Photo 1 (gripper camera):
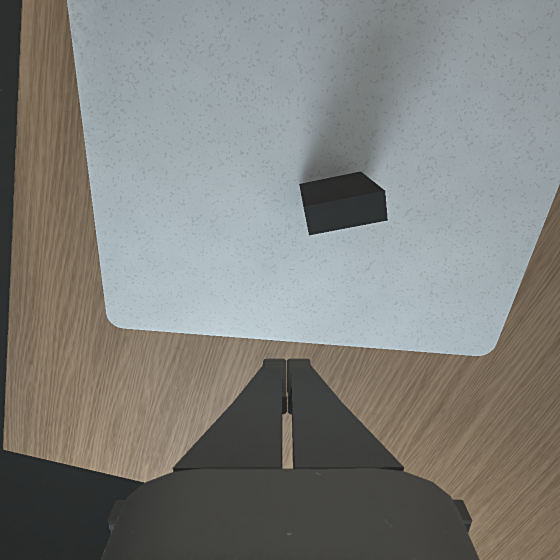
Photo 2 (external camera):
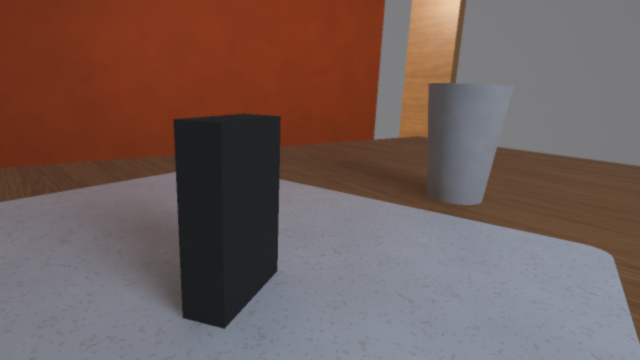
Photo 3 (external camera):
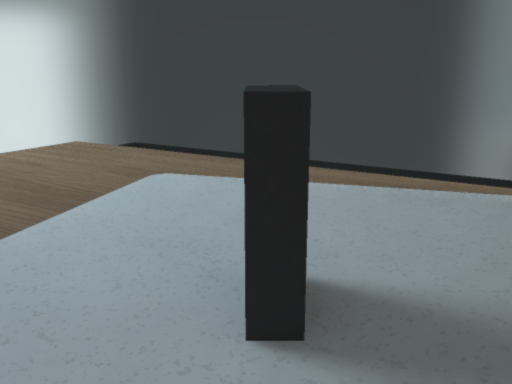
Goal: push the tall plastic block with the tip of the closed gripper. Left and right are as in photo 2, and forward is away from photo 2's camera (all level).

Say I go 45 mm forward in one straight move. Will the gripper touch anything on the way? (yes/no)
no
